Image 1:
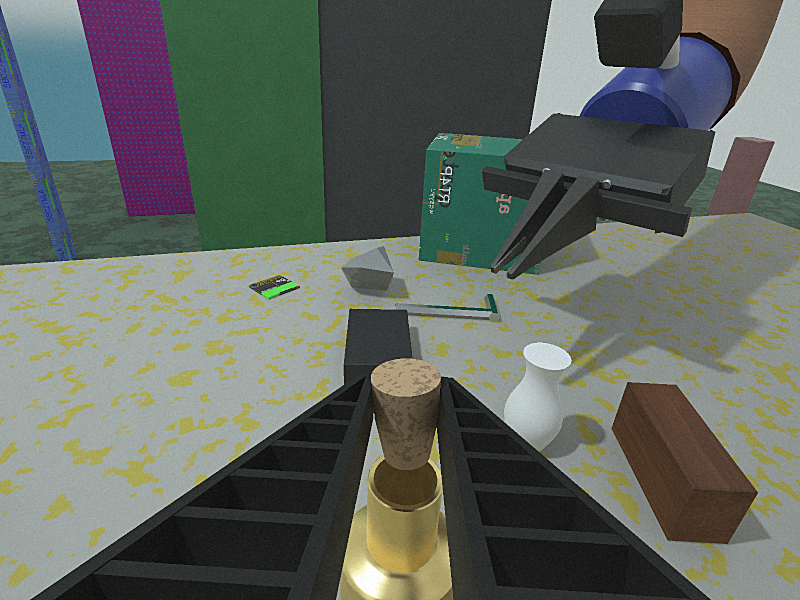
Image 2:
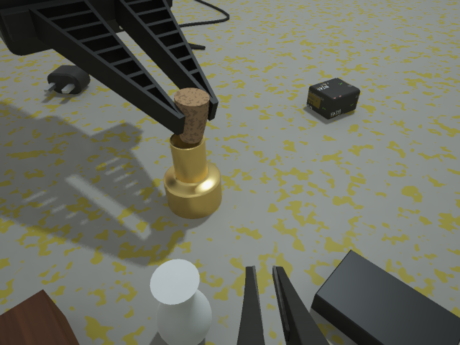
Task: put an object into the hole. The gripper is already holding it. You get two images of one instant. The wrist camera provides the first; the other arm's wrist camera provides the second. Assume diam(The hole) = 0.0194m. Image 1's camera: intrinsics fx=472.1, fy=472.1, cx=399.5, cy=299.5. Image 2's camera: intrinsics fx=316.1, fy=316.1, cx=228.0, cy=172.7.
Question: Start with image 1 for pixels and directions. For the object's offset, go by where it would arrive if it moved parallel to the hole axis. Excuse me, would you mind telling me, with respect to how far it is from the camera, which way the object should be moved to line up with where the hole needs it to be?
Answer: Nearer the camera
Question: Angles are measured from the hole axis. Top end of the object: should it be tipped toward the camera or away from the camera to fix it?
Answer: toward
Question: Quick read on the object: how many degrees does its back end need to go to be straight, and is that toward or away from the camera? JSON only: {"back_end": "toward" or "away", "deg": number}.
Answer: {"back_end": "toward", "deg": 5}
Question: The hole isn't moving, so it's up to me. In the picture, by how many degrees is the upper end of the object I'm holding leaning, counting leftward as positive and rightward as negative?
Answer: 4°
